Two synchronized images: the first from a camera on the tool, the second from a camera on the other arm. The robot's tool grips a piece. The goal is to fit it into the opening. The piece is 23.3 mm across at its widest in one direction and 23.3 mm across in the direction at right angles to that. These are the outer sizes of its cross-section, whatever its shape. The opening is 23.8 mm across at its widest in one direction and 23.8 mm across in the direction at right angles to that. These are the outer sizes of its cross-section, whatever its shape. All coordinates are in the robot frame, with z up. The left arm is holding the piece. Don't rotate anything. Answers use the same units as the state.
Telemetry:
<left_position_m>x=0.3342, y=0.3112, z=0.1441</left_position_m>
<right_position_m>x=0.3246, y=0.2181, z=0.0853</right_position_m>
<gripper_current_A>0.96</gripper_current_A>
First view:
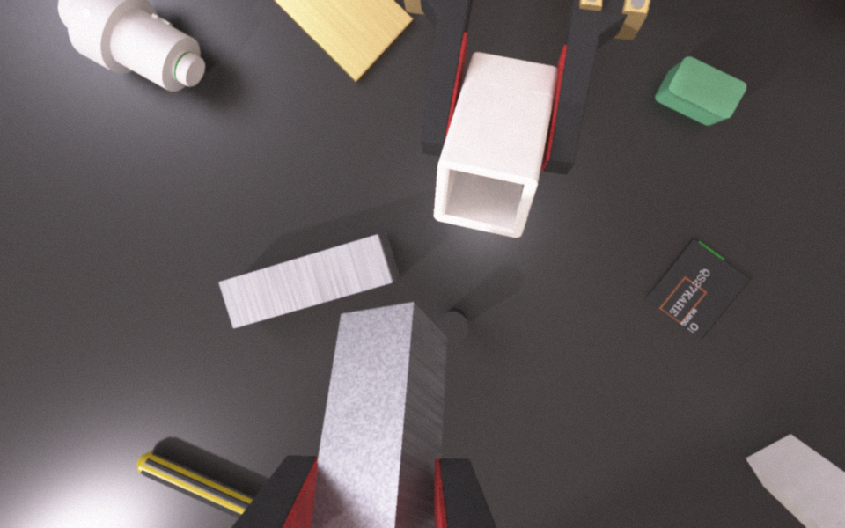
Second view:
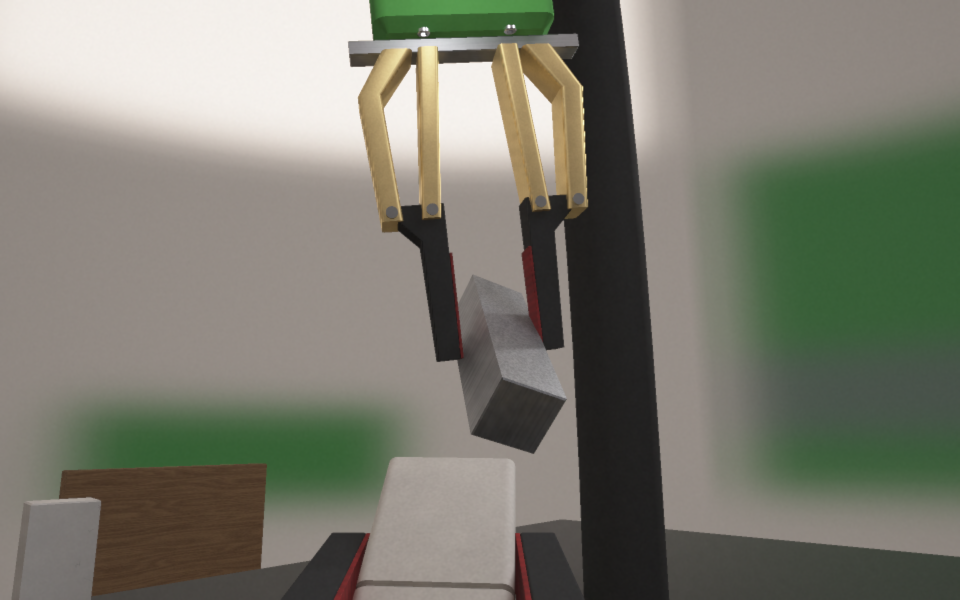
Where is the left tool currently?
x=0.3342, y=0.3112, z=0.1441
